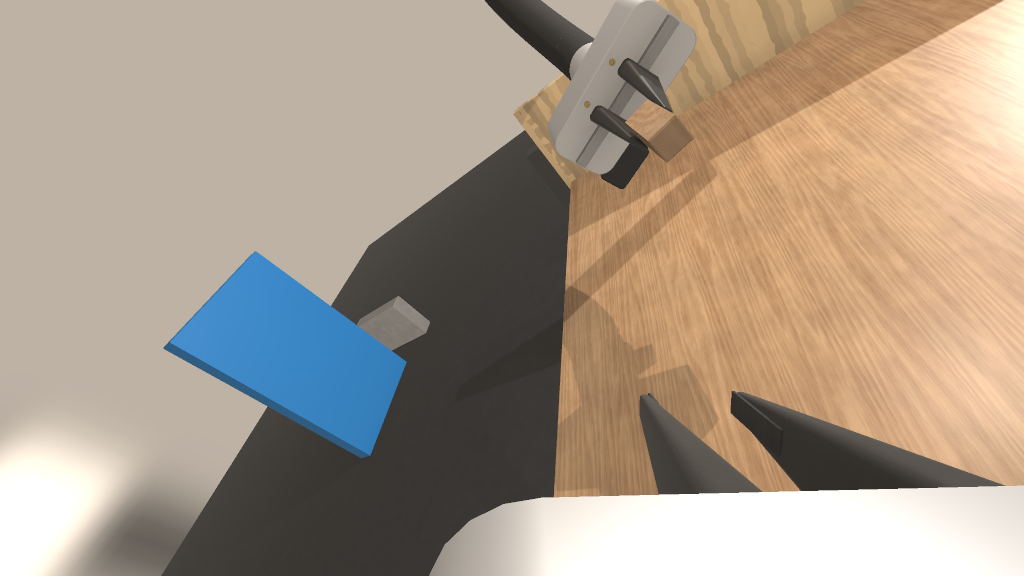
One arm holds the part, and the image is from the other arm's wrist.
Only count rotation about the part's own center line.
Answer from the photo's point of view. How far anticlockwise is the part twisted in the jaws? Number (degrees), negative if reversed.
-15.1
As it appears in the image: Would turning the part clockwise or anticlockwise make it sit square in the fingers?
Anticlockwise
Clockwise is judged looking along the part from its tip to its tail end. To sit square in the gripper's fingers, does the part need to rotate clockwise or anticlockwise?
Anticlockwise
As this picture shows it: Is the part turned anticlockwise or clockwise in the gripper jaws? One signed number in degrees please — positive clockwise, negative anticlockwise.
15.1
